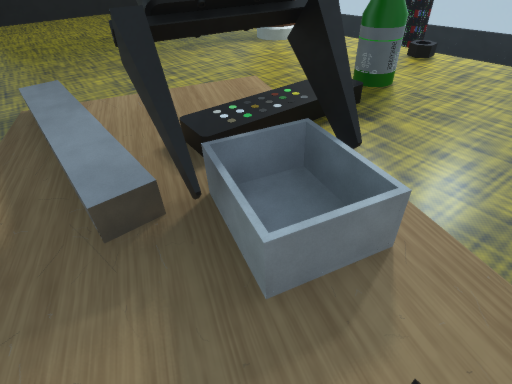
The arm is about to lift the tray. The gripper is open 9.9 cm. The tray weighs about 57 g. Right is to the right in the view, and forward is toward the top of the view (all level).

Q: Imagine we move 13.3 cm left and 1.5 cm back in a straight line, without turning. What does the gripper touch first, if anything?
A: The tray
